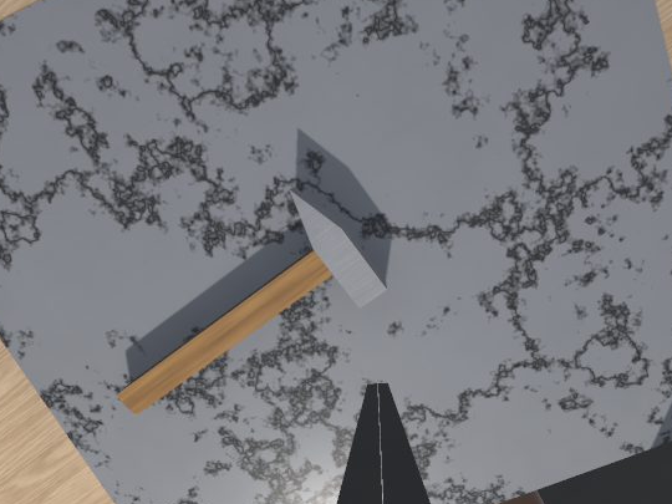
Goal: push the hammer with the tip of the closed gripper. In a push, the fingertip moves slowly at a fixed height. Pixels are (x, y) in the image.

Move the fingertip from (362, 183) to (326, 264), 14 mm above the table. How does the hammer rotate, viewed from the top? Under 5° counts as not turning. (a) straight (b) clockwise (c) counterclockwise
a
